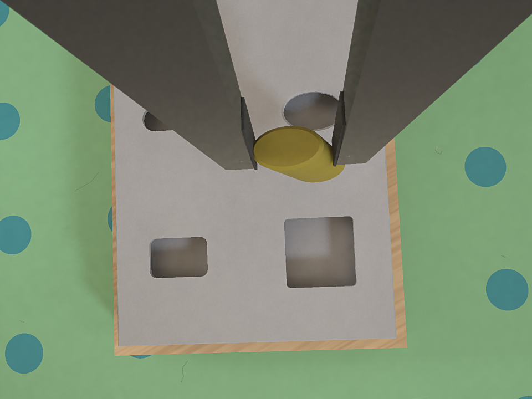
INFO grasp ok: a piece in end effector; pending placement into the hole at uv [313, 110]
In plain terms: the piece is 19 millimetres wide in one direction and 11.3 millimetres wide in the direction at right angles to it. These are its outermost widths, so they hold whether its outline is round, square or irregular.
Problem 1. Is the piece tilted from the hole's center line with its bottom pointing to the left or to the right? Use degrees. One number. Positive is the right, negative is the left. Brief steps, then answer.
Bottom at [316, 165]
30 mm back along its center line: [293, 152]
If it were straight, that would be at [320, 148]
The difference has a component of 26.7 px to the left
At about 3.78 px/mm, that's 26.7 / 3.78 = 7.1 mm
Its upper end leans asin(7.1 / 30) = 14° that way, so its bottom points to the right
Answer: 14
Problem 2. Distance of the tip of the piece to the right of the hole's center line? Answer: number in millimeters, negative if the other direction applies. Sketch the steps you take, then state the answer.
Bottom at [316, 165], hole at [313, 110]
Gap along the axis ≈ 19.1 mm
Pushed straight in, it lands at [314, 172]
Its miss has a component of 1.0 px to the right
Scale that way ≈ 2.78 px/mm
Offset = 1.0 / 2.78 = 0.4 mm
Answer: 0.4
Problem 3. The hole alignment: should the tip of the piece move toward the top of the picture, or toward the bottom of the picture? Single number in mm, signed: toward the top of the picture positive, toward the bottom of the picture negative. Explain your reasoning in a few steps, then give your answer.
Bottom at [316, 165], hole at [313, 110]
Gap along the axis ≈ 19.1 mm
Pushed straight in, it lands at [314, 172]
Its miss has a component of 62.7 px toward the bottom of the picture
Scale that way ≈ 2.74 px/mm
Offset = 62.7 / 2.74 = 22.9 mm
Answer: 22.9
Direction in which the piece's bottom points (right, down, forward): [0.30, 0.05, 0.95]
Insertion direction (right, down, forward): [0.06, 0.08, 1.00]
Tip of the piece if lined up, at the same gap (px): [314, 95]
